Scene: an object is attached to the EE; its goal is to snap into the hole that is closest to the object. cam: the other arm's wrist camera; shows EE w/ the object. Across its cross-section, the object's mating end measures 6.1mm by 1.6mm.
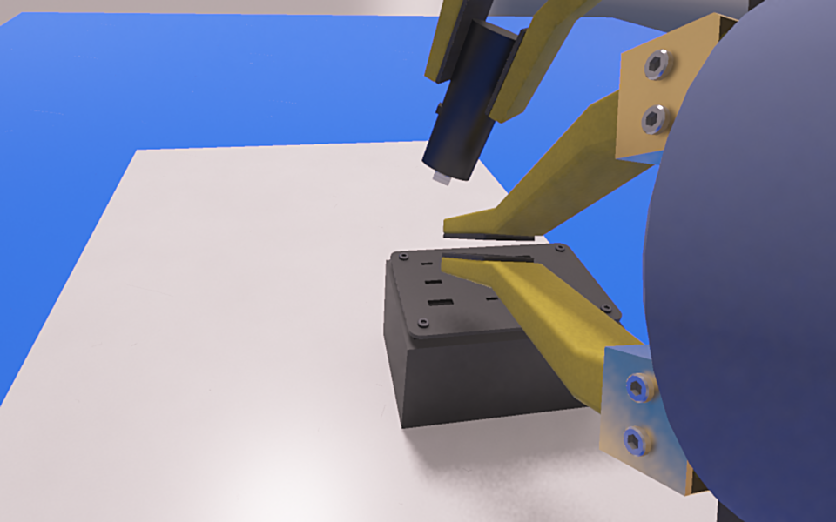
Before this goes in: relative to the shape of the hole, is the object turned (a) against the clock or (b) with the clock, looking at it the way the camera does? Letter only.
b
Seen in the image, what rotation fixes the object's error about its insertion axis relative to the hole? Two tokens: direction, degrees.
anticlockwise 25.8
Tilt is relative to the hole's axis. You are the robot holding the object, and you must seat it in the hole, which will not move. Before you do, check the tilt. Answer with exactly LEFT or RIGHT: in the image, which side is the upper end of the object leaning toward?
RIGHT
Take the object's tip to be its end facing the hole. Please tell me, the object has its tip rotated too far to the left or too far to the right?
Too far to the left.
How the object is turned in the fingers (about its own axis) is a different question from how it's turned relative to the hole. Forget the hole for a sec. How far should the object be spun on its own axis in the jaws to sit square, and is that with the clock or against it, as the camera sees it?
20.1 degrees with the clock
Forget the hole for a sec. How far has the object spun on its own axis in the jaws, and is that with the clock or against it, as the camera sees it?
20.1 degrees against the clock
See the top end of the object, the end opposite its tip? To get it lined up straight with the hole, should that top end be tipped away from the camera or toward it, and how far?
Away from the camera, 8.2 degrees.
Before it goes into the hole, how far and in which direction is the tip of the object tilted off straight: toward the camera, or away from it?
8.2° away from the camera
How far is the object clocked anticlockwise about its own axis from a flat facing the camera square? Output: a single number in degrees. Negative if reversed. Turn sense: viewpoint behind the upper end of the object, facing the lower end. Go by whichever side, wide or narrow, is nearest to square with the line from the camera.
-2.2
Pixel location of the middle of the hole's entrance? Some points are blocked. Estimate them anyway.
(433, 282)
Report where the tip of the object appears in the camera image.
(440, 181)
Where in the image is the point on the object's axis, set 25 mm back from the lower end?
(466, 118)
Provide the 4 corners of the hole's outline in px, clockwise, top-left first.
(424, 280), (441, 279), (442, 283), (425, 284)
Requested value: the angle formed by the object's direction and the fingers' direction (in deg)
0.0
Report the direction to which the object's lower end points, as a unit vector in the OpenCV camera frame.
[-0.29, 0.69, 0.66]
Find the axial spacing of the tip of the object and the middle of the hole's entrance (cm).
4.38
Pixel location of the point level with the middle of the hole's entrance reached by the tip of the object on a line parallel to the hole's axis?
(430, 282)
